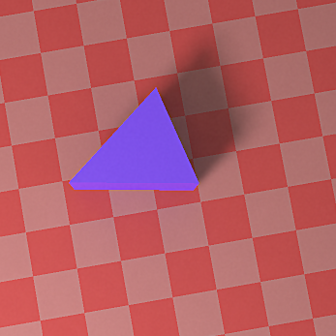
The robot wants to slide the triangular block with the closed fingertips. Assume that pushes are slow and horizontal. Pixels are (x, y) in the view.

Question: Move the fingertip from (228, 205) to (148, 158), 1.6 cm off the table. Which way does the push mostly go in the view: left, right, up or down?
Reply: left

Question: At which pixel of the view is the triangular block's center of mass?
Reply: (141, 155)

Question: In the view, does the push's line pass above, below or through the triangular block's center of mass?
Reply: Through it

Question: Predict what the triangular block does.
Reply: It slides along with almost no turn.
